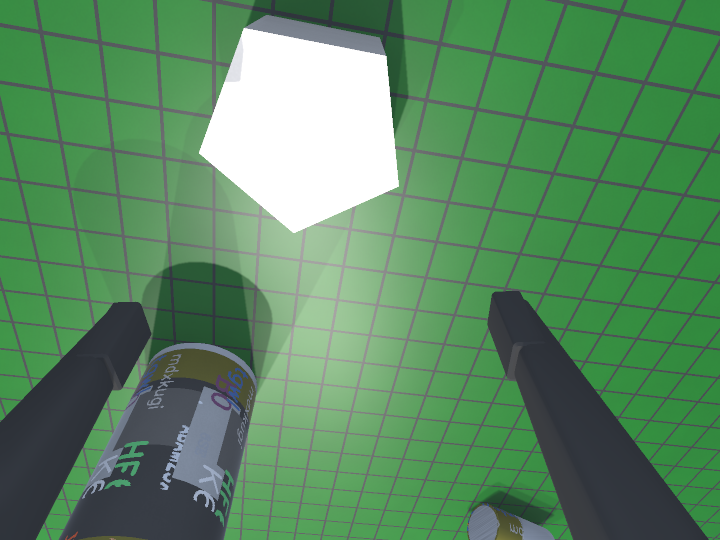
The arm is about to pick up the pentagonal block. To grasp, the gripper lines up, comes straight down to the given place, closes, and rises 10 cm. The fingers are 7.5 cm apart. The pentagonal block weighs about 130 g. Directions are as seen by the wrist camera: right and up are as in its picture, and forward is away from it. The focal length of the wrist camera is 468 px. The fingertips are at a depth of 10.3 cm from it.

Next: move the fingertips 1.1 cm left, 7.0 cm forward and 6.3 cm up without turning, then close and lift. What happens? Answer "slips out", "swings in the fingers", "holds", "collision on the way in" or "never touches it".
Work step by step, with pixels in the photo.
Open fingertips: (203, 127) and (406, 121)
Their height above the table: 2.7 cm
Way in: clear.
The fingers overlap it by 1.7 cm from their tips.
Width at the pads: 6.7 cm
Once gripped, the pads press on it about 10° from head-on.
Weight: about 130 g
Center of mass: (309, 120), 0.2 cm horizontally from the middle of where it's gripped
The pads can hold that.
Answer: holds

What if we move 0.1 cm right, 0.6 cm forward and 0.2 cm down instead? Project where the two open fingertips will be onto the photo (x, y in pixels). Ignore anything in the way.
(162, 322) and (485, 312)

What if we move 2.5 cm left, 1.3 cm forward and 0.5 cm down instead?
(70, 332) and (372, 323)

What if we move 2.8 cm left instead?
(19, 318) and (362, 308)

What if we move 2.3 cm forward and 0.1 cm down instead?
(186, 311) and (465, 303)

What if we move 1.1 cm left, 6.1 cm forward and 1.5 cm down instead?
(195, 343) and (410, 337)

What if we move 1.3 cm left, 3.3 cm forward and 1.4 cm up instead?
(153, 256) and (411, 249)

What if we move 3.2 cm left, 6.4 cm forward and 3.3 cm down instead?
(138, 392) and (348, 386)

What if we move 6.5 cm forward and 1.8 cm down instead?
(228, 349) and (437, 343)
